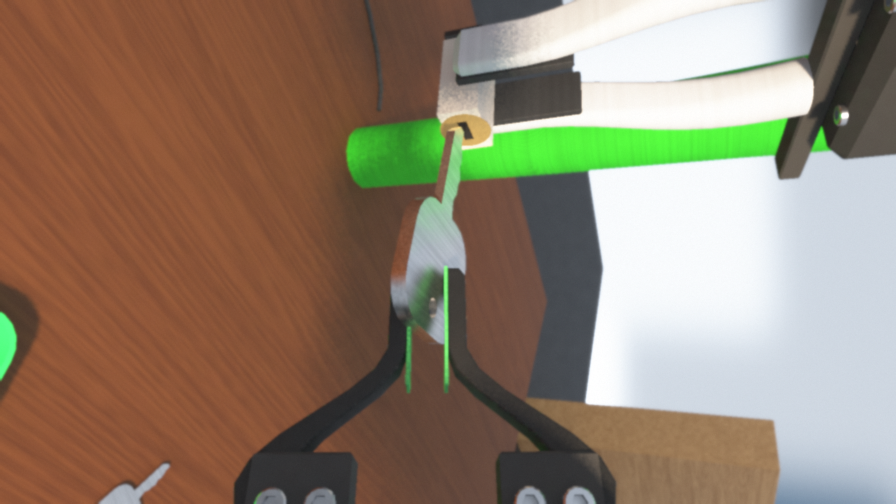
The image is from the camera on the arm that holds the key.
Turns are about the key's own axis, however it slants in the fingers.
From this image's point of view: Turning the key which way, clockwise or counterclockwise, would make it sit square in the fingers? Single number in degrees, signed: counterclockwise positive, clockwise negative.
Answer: -22
